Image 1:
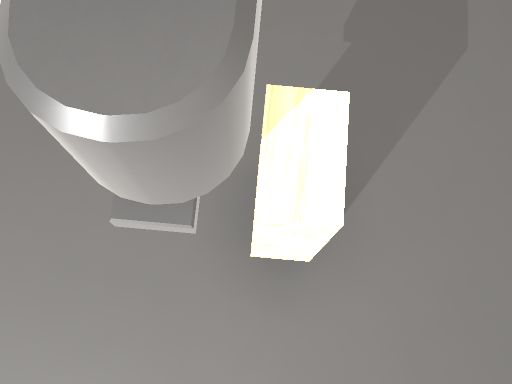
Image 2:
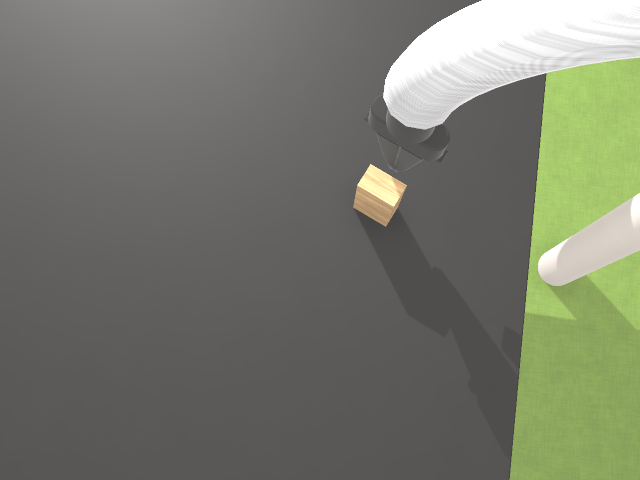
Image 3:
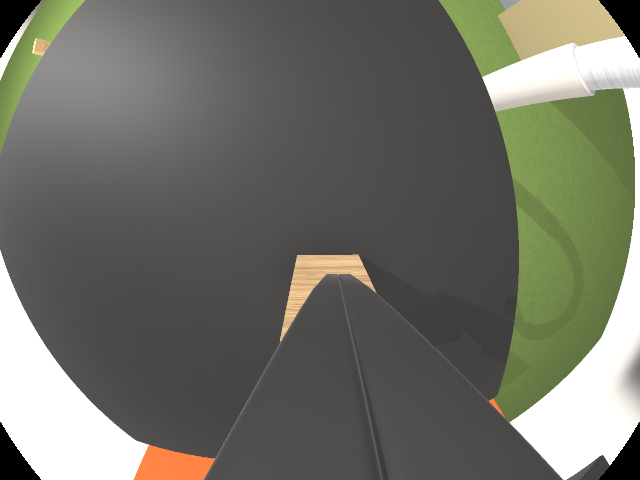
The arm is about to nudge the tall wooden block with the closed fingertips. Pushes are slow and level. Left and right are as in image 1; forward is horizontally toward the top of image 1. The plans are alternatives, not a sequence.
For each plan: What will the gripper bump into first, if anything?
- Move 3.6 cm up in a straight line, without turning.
Nothing
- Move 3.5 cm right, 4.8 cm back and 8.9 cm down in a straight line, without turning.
The tall wooden block
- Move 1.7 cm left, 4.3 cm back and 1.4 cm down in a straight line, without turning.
Nothing
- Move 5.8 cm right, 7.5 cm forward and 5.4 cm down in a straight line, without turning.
The tall wooden block
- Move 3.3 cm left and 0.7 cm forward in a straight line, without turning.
Nothing
